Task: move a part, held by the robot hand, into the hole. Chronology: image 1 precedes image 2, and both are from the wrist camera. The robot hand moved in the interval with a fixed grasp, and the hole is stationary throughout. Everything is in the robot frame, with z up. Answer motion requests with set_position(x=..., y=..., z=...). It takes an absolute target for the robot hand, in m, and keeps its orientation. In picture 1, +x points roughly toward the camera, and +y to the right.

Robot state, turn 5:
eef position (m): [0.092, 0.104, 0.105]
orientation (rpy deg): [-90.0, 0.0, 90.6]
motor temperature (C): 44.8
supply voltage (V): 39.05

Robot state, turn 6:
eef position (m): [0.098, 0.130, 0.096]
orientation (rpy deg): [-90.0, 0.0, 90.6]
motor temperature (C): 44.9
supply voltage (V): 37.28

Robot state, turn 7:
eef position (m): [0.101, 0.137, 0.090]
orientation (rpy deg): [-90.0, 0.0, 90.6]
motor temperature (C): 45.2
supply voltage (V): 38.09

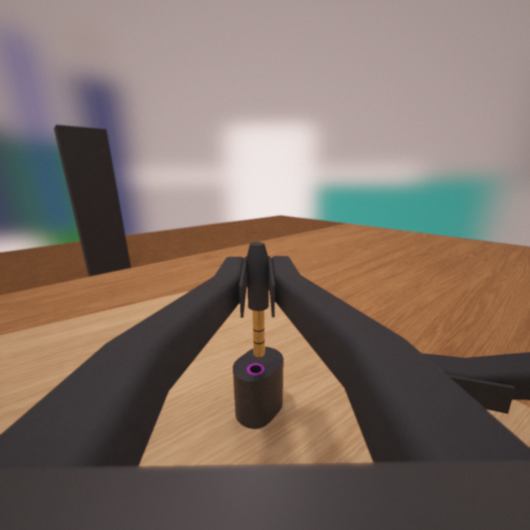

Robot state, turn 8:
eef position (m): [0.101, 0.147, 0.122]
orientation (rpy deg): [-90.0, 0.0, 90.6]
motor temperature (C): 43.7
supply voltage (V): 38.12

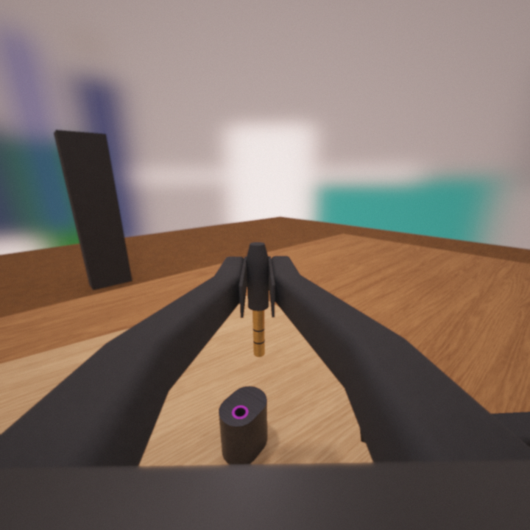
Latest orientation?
[-90.0, 0.0, 90.6]

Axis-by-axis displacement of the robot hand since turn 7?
[0.000, 0.010, 0.032]
